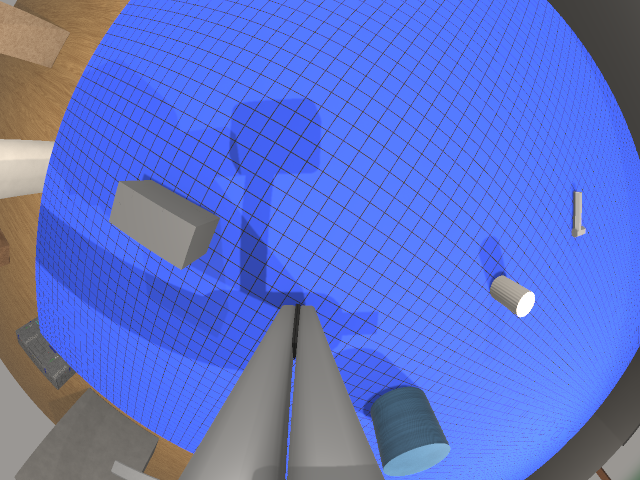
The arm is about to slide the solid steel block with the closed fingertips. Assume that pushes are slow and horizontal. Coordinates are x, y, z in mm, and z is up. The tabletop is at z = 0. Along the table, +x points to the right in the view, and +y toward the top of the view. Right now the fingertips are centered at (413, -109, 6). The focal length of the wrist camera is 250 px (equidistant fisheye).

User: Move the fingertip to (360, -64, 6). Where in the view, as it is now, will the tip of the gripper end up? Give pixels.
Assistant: (203, 236)

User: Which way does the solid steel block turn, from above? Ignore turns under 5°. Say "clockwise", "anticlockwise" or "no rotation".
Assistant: no rotation

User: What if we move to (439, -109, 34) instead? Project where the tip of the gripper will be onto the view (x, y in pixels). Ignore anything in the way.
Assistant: (348, 338)
